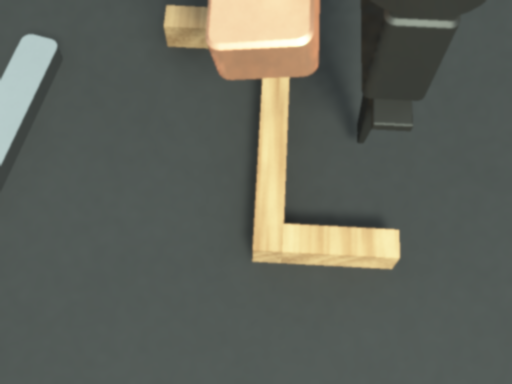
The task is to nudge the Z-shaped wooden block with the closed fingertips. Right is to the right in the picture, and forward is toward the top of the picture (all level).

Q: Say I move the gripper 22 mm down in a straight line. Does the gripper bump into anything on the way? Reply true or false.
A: true
